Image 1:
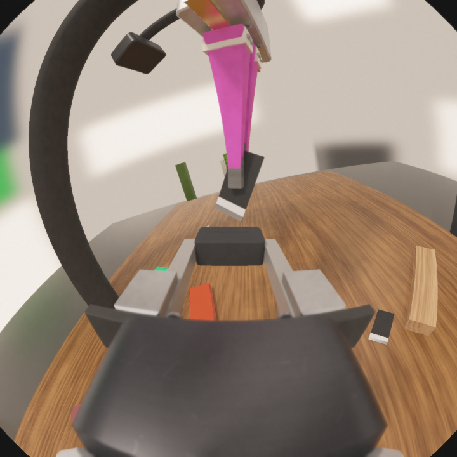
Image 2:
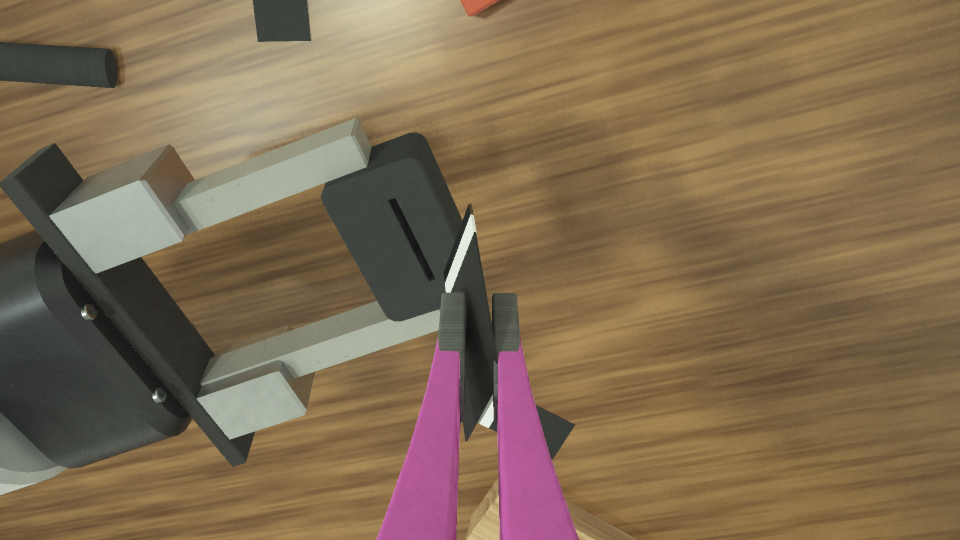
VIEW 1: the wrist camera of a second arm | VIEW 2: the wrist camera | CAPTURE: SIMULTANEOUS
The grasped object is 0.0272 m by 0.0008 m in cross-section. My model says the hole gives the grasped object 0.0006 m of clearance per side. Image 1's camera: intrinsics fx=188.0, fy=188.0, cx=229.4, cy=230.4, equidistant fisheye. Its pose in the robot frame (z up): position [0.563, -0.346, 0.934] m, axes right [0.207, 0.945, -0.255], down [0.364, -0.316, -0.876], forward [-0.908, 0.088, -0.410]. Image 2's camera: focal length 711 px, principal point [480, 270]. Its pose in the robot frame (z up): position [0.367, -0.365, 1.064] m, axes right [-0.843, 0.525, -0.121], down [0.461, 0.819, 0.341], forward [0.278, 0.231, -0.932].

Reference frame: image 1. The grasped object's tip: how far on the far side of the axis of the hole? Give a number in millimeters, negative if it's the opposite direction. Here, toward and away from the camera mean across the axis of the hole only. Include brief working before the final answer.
Image 1: leading end at [227, 214], hole at [229, 231]
Image 2: leading end at [456, 240], hole at [412, 241]
Let g be the gap along the axis, d the offset away from image 1's camera, and s the offset to the right in image 1
s ≈ -0.9 mm
In image 1 it looks 13.9 mm out along the axis: 0.93 g + 0.38 d = 13.9
In image 2 it looks 11.6 mm across the axis (right is positive): 0.87 d + 0.5 s = 11.6
Solving: g = 9.3 mm, d = 13.9 mm
So: 13.9

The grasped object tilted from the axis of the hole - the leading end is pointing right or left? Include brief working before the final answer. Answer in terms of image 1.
Leading end at [227, 214]
50 mm back along its center line: [248, 154]
If it were straight, that would be at [227, 150]
The difference has a component of 20.6 px right
At about 1.34 px/mm, that's 20.6 / 1.34 = 15.4 mm
Its tail end leans asin(15.4 / 50) = 18° that way, so its leading end points left
So: left

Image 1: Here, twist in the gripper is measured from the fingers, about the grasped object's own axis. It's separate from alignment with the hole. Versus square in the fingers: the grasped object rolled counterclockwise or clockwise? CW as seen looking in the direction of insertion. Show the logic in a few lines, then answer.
Across its leading end, its midline runs from [215, 207] to [241, 221]
Square in the fingers, that would run from [213, 208] to [242, 220]
So it's rolled about 16° clockwise
So: clockwise

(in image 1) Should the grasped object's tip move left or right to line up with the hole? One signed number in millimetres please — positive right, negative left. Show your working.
Leading end at [227, 214], hole at [229, 231]
Gap along the axis ≈ 9.4 mm
Pushed straight in, it lands at [227, 225]
Its miss has a component of 1.2 px left
Scale that way ≈ 1.28 px/mm
Offset = 1.2 / 1.28 = 0.9 mm
So: 0.9

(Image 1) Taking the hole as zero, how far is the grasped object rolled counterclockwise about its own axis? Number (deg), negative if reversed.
-35
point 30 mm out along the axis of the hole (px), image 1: [228, 192]
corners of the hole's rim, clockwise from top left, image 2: [388, 200], [395, 198], [435, 279], [428, 281]
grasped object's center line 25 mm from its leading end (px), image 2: [467, 314]
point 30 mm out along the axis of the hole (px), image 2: [405, 303]
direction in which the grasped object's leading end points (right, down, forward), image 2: [-0.13, -0.76, 0.64]
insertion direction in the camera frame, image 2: [-0.02, -0.54, 0.84]
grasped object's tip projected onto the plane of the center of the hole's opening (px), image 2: [457, 222]

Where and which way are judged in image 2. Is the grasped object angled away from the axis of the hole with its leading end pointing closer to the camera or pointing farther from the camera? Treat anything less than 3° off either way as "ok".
closer

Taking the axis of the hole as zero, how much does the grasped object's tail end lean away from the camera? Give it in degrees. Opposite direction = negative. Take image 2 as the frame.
16
